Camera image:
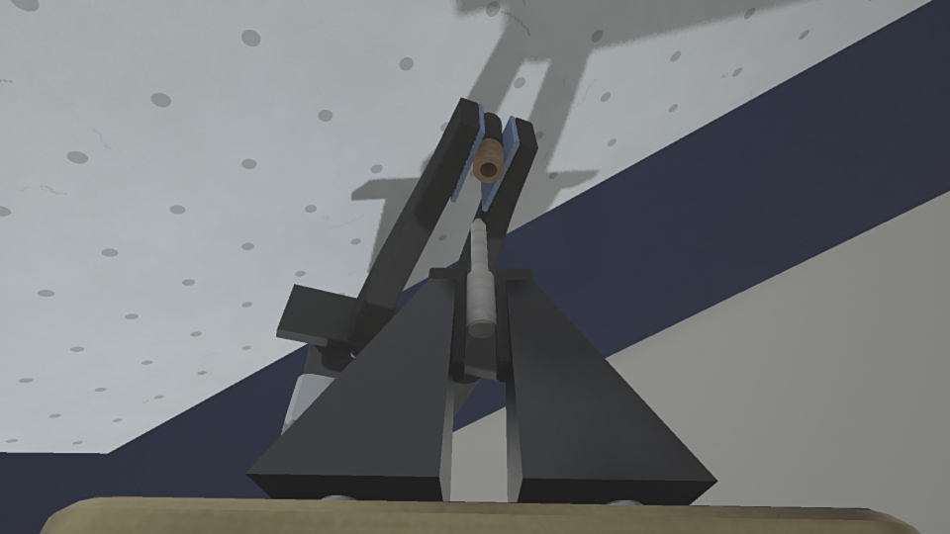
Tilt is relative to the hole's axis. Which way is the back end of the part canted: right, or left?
It's canted right.
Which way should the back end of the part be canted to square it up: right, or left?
It should be canted left.
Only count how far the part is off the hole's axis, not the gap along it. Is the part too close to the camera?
No.
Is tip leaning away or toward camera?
away
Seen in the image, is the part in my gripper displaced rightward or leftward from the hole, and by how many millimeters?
Leftward, 2.7 mm
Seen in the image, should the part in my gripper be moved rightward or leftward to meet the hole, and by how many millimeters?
Rightward, 2.7 mm
